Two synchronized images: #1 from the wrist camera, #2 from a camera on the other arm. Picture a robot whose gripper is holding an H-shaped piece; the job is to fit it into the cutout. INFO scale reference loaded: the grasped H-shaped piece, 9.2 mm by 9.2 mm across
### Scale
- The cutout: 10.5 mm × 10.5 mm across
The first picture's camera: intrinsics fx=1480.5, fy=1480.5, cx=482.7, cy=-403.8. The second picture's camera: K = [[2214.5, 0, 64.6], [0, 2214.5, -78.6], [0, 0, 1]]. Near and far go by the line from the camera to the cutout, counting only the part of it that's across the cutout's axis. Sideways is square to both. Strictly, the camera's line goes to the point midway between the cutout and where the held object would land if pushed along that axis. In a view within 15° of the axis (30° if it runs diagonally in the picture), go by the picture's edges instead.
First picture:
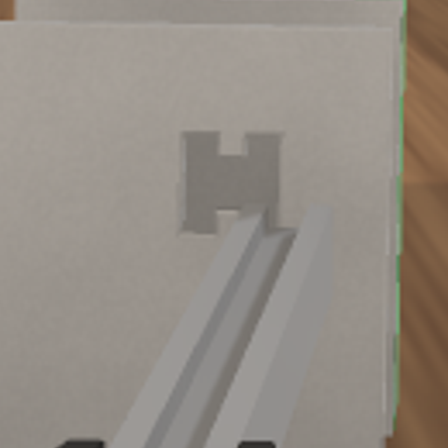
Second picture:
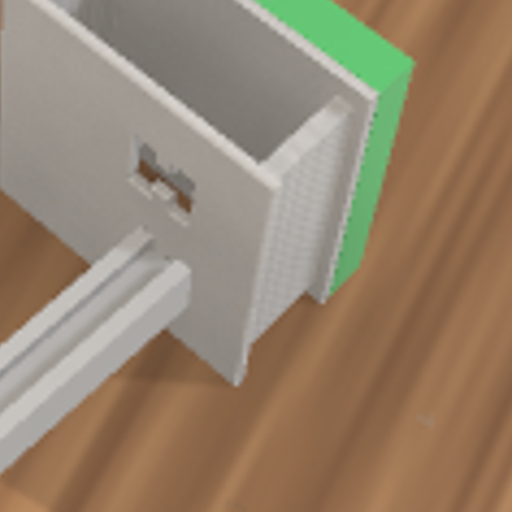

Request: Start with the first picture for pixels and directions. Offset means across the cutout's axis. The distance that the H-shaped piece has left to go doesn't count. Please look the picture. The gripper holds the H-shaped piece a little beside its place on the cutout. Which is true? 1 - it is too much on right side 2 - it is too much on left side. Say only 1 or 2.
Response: 1
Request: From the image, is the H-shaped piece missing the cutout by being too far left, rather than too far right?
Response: No
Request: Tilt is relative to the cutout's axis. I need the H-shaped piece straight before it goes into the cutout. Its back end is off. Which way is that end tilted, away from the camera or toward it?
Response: Away from the camera.
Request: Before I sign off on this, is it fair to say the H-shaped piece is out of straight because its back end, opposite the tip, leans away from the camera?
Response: Yes
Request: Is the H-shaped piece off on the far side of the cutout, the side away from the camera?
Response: Yes
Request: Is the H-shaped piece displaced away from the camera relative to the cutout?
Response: Yes
